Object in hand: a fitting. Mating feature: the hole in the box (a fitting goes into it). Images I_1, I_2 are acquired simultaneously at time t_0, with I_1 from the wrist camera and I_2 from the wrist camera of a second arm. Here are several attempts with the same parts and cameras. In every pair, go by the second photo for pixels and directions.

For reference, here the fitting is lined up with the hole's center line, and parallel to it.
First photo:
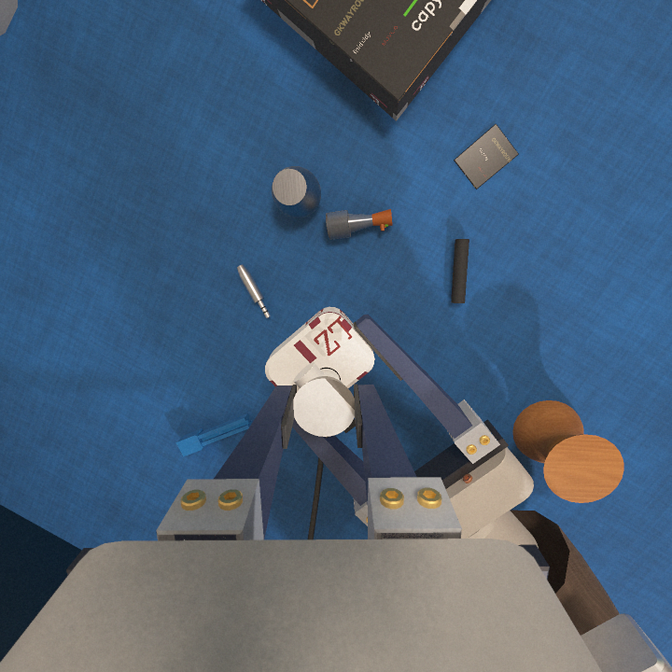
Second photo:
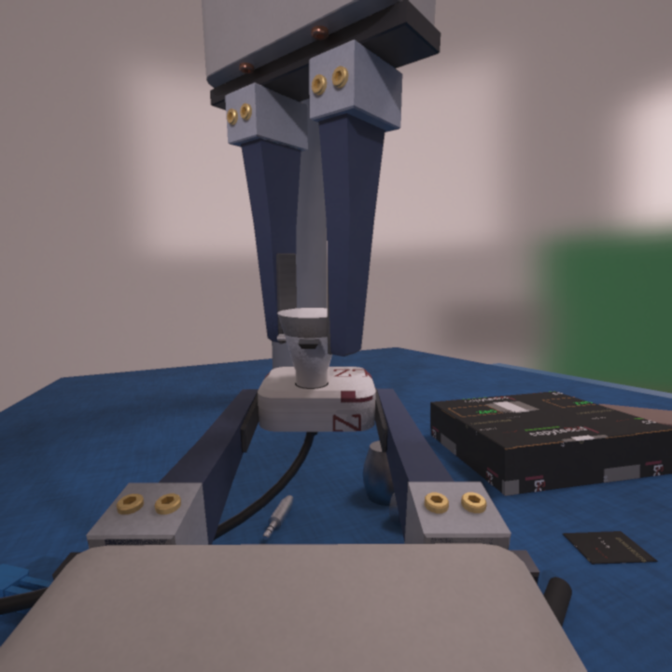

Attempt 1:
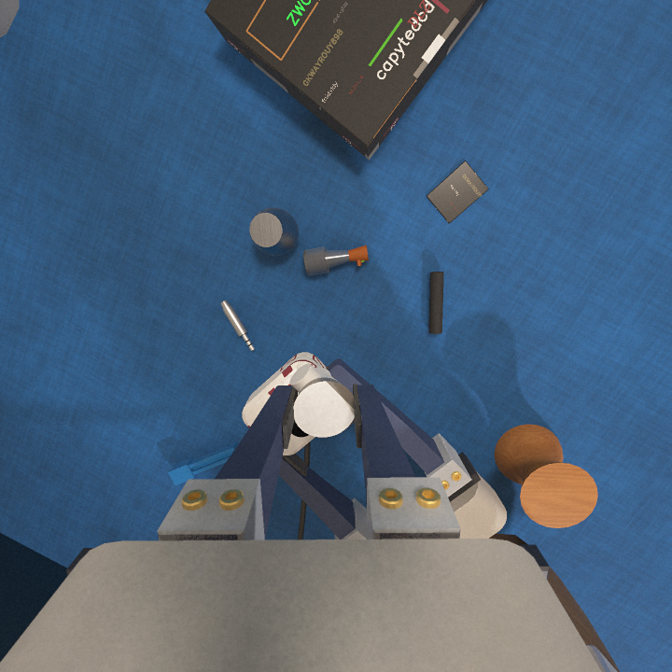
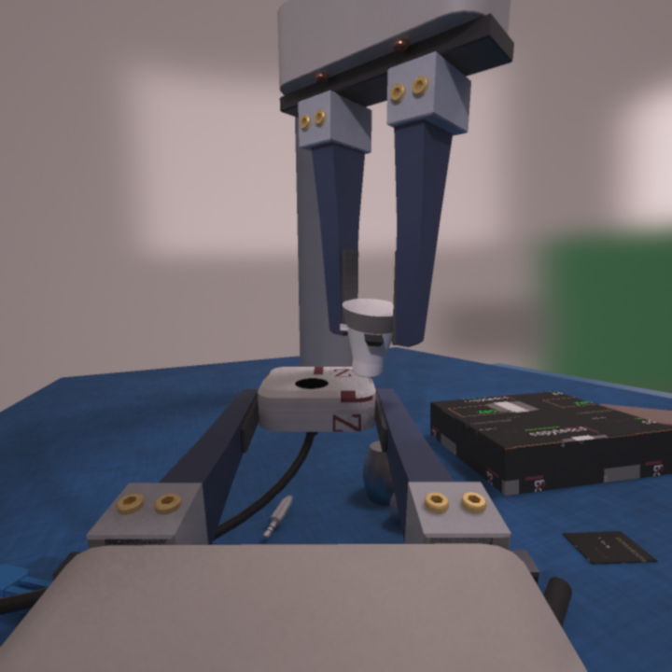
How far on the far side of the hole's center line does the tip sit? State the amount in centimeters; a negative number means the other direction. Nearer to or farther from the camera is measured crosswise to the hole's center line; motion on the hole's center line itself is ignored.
1.3

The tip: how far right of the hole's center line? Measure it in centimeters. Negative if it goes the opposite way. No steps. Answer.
2.3
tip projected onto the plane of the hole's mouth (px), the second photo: [366, 373]

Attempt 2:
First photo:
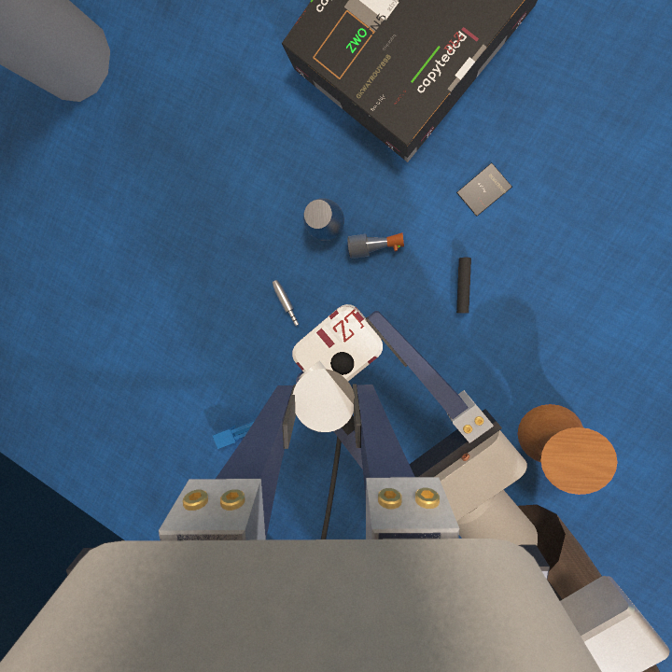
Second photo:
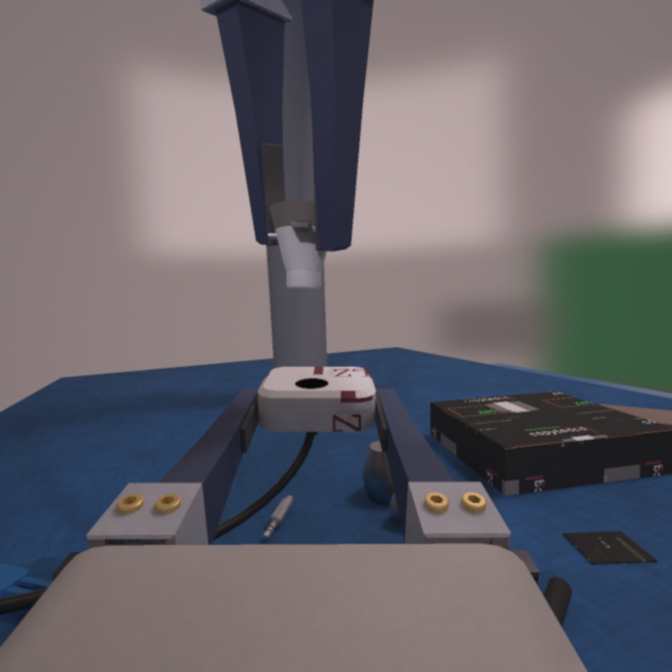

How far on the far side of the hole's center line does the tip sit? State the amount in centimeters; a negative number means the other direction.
-0.1

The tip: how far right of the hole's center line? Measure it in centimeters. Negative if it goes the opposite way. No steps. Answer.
-0.3
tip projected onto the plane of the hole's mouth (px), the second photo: [305, 384]

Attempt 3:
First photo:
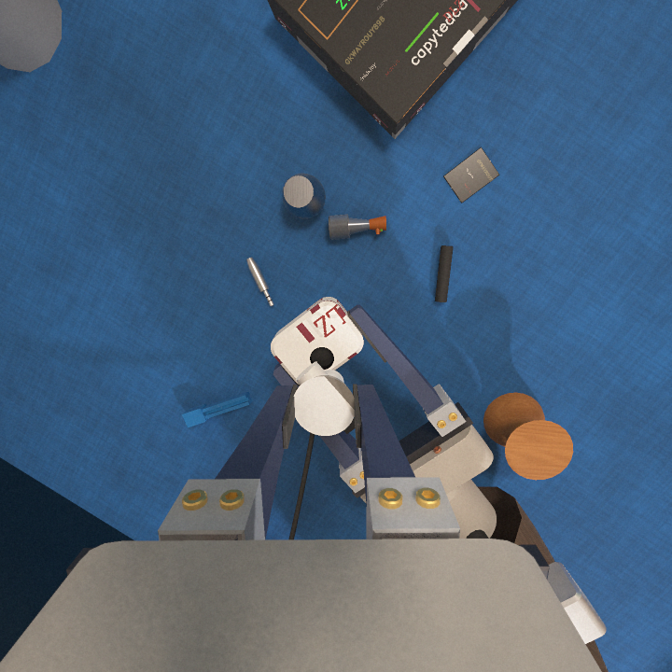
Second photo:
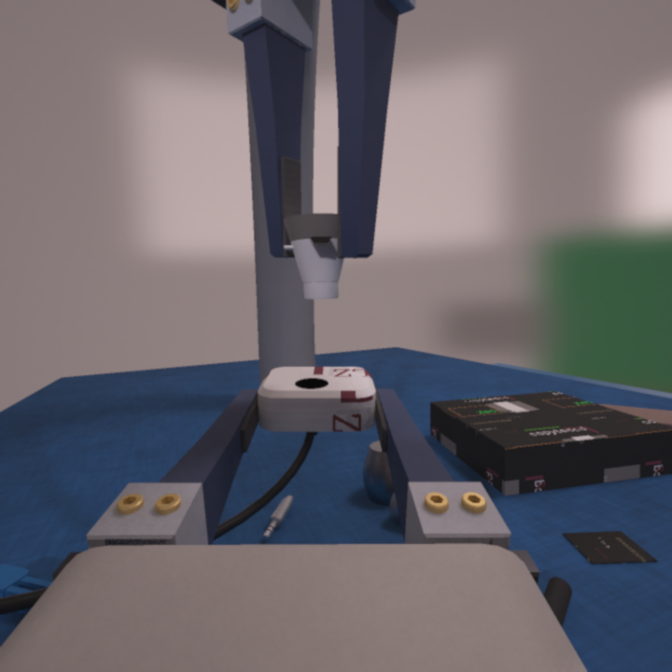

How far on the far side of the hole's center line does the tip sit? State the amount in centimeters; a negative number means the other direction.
-0.3

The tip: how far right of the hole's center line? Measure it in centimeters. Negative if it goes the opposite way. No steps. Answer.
0.4
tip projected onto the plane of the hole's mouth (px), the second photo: [322, 386]

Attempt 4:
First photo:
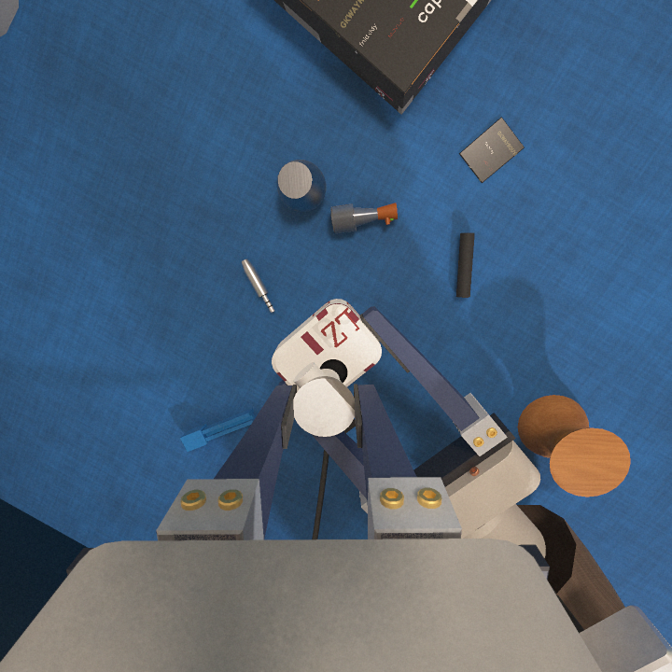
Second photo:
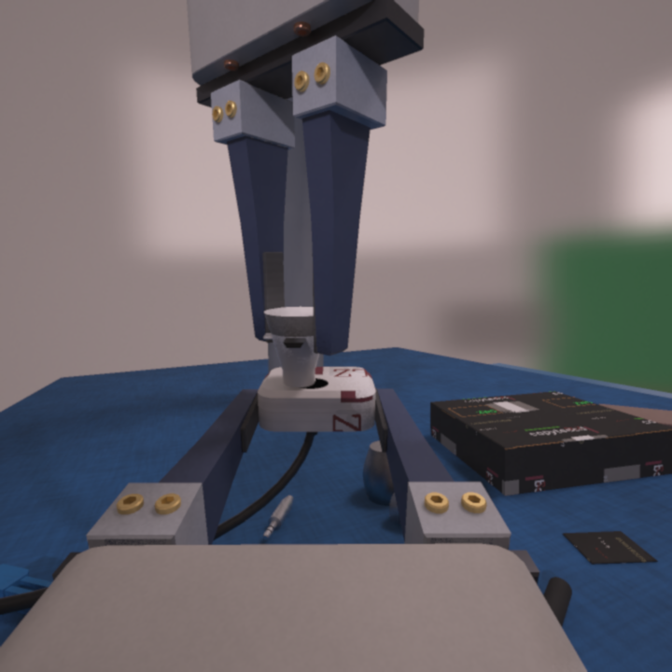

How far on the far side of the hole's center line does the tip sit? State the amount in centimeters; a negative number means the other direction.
0.0

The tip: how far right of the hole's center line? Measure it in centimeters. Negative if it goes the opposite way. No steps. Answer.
-0.5
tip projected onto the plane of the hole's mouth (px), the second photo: [299, 383]

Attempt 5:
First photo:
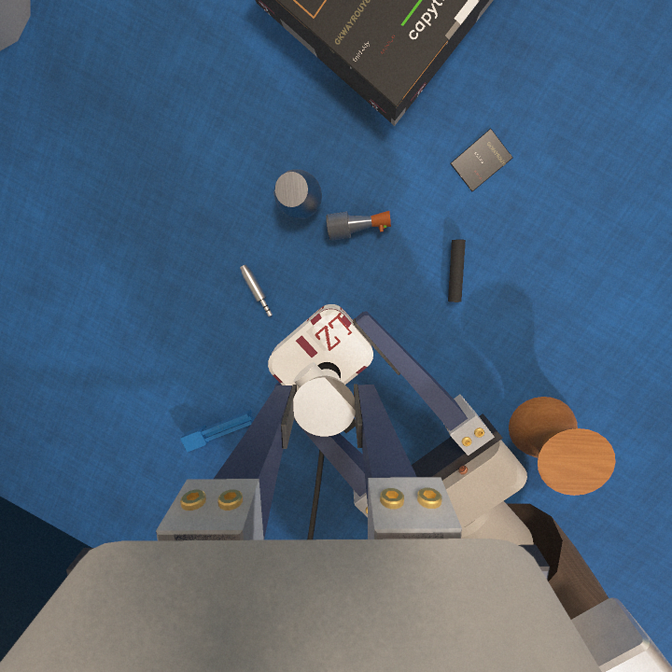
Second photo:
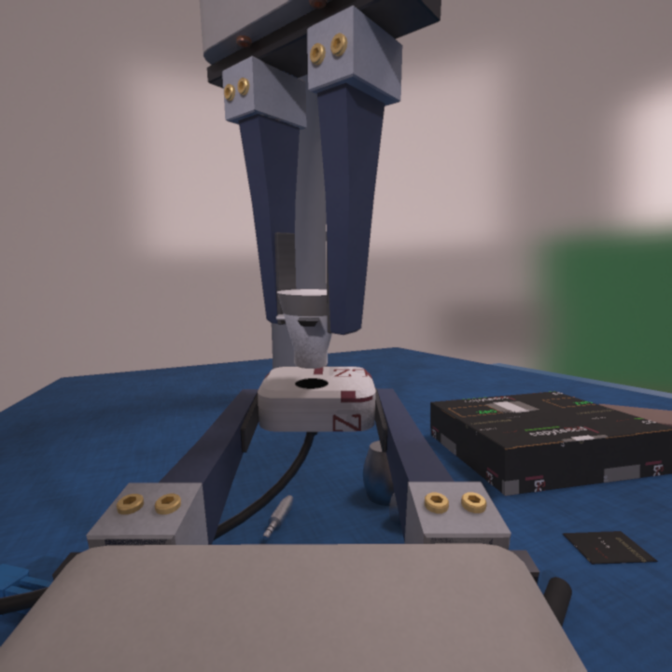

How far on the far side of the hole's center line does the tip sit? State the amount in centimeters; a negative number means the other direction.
0.0

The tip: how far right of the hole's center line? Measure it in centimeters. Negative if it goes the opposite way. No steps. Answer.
0.0
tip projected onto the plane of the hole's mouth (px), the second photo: [311, 383]
